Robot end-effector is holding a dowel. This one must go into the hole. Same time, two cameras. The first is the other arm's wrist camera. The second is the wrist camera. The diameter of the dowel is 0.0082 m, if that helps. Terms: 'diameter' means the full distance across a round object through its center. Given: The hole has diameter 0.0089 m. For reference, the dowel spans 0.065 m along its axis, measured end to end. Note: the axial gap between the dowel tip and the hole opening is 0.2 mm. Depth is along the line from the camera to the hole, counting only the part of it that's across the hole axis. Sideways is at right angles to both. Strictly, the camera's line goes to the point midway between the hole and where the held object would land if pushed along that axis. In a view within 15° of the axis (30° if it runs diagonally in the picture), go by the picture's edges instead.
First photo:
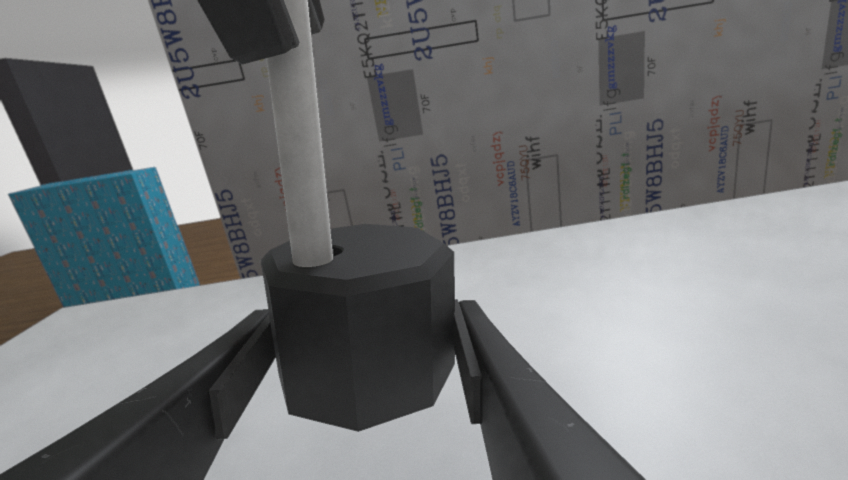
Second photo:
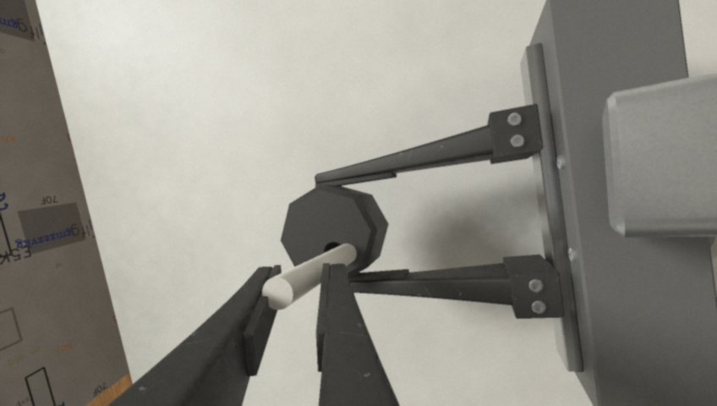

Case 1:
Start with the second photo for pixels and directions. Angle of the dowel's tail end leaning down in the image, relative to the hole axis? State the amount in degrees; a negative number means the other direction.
0.0
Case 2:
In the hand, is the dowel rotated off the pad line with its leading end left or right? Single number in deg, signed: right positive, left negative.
+16.8
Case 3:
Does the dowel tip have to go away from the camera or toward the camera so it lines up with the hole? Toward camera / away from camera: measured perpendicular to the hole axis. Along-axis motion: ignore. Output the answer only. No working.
Away
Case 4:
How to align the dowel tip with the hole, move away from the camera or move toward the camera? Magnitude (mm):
5 mm away
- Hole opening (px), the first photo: (322, 251)
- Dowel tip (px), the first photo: (313, 259)
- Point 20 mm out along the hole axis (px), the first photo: (312, 160)
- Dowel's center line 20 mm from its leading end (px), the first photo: (302, 163)
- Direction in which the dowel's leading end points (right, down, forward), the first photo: [0.02, 0.95, 0.31]
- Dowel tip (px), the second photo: (347, 253)
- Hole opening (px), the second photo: (333, 252)
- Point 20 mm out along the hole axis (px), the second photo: (317, 261)
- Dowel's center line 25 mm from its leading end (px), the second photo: (328, 264)
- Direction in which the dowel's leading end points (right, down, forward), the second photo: [0.22, -0.03, 0.97]
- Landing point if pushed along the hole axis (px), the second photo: (347, 253)
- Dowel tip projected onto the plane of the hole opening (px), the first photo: (313, 260)
